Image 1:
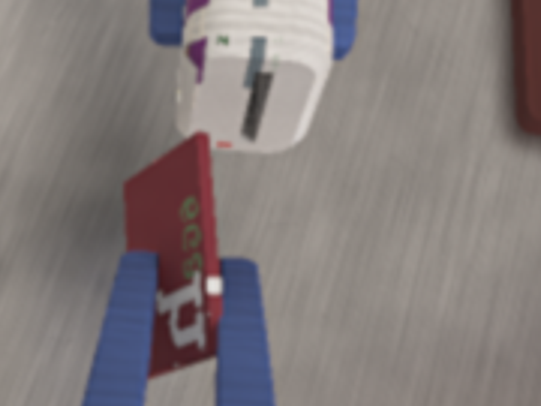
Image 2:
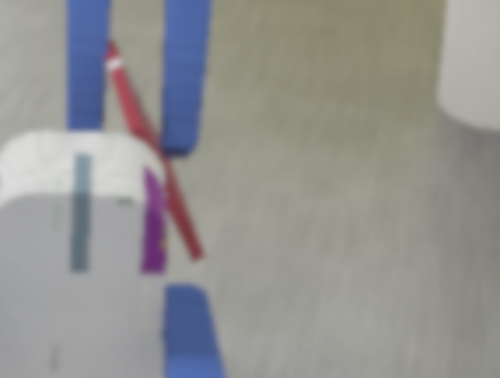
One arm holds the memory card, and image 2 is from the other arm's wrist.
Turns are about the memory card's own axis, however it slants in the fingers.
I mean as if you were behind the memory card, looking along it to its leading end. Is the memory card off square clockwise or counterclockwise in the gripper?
Clockwise
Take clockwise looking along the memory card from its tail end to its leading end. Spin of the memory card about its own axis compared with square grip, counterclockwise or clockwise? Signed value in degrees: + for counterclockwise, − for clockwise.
-29
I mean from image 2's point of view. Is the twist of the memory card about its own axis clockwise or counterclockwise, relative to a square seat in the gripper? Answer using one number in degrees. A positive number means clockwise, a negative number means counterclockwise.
-29
